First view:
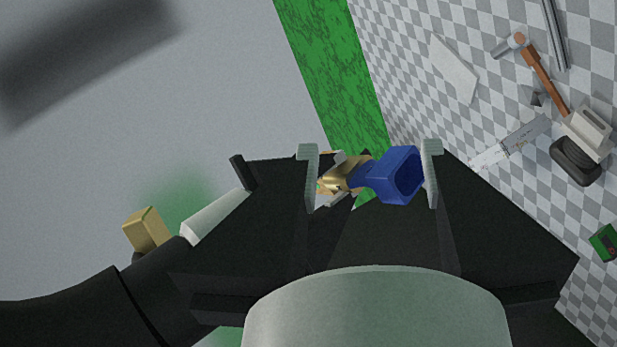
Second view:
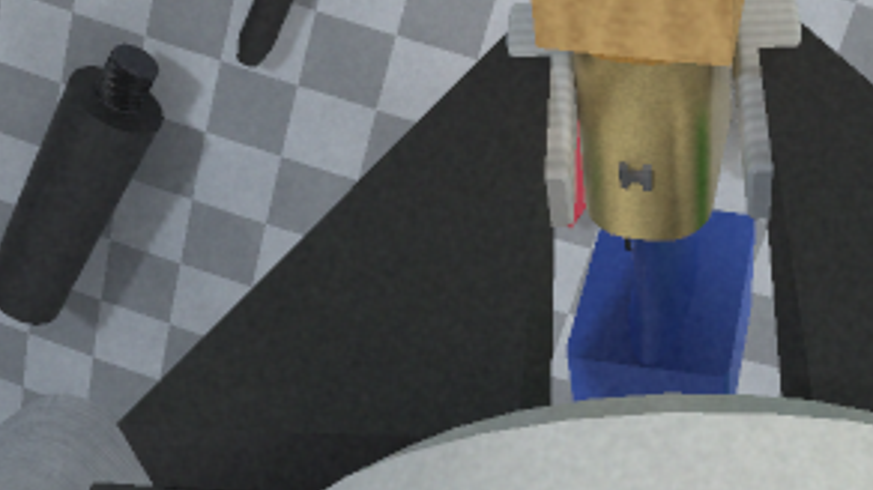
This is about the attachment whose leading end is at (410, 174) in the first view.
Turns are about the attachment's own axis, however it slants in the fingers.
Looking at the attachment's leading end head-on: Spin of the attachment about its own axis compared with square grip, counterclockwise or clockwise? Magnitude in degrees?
Counterclockwise, 11°
